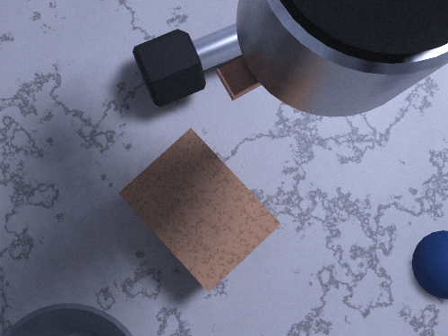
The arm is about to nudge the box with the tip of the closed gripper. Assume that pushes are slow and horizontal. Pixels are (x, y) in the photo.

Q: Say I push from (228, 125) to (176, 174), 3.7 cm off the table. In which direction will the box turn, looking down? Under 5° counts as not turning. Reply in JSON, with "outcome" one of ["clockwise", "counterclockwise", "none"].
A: {"outcome": "counterclockwise"}
